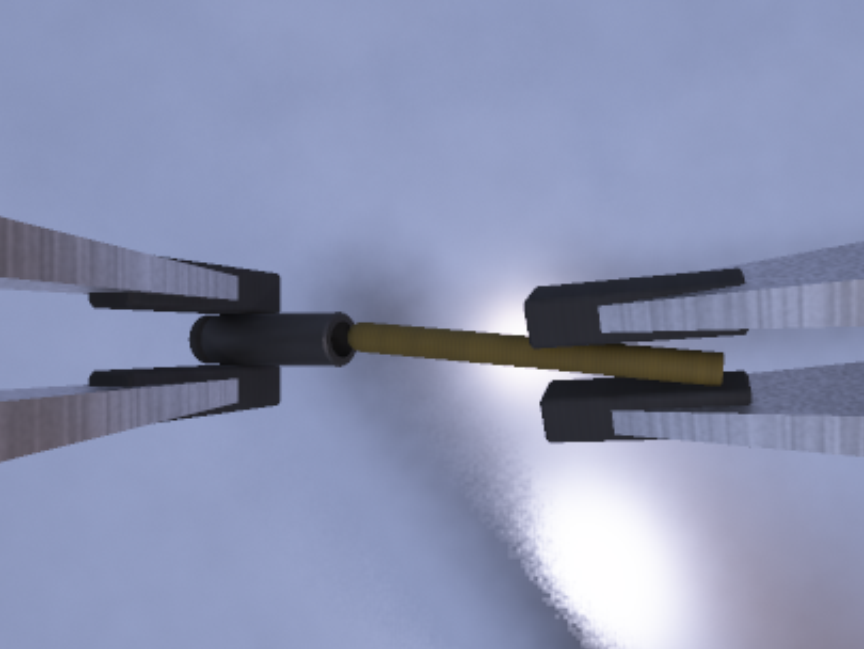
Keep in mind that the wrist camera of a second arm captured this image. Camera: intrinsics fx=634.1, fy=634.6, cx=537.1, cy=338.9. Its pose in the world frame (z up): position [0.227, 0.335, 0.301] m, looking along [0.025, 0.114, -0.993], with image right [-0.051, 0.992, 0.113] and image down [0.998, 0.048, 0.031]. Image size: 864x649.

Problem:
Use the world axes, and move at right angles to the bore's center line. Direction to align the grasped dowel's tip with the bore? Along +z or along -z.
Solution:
+z
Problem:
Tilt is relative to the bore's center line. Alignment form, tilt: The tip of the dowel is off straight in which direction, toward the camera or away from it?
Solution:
The tip is off straight by 8° toward the camera.
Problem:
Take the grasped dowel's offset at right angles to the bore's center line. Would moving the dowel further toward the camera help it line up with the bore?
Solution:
Yes
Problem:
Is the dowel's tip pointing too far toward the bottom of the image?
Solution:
No
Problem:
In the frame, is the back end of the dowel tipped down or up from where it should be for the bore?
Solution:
down
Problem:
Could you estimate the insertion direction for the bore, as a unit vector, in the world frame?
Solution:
[0.06, -0.89, -0.45]
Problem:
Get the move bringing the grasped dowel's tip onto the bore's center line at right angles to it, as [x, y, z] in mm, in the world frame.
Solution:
[0.6, -0.6, 1.2]
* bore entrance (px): (342, 339)
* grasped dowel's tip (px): (349, 335)
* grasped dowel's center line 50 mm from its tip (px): (674, 365)
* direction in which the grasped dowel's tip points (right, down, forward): [-0.97, -0.08, 0.21]
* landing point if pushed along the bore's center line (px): (348, 335)
